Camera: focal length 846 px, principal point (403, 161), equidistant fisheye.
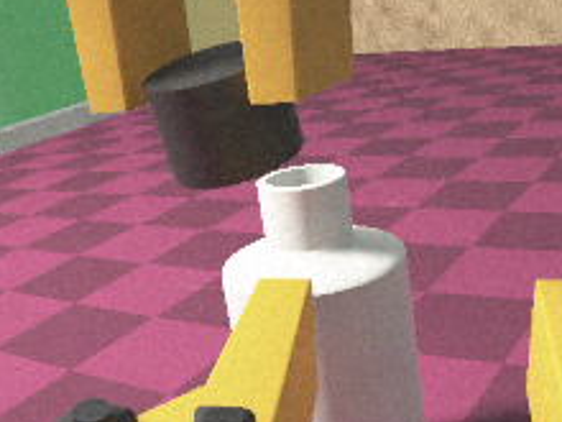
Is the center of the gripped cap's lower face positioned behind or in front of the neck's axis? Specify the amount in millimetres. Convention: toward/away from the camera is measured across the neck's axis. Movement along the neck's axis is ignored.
35 mm in front
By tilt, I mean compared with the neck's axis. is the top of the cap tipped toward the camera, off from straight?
yes
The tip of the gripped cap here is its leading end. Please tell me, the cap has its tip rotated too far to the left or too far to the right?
Too far to the right.
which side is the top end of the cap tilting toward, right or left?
left
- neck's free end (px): (301, 176)
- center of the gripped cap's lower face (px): (238, 158)
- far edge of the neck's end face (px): (298, 165)
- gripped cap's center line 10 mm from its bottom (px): (221, 100)
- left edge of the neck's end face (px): (256, 183)
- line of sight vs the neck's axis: 76°
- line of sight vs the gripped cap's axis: 70°
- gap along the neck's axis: 14 mm
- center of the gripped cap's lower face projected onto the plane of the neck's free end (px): (251, 237)
